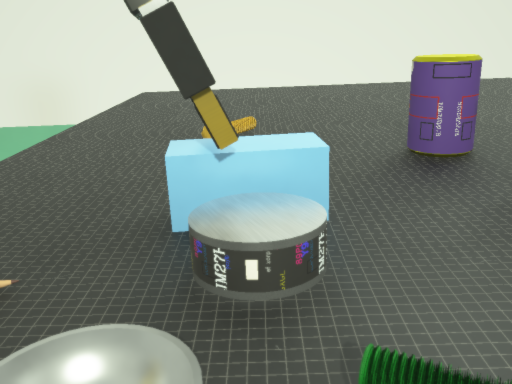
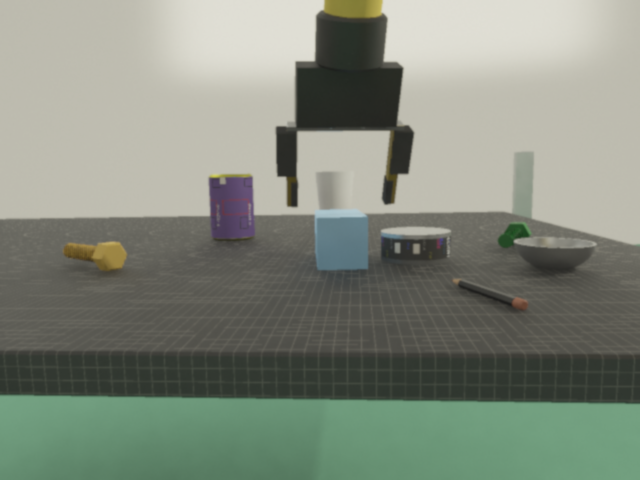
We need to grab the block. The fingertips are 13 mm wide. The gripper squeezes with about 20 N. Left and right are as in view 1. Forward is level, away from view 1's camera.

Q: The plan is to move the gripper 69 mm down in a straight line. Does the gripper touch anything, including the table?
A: Yes
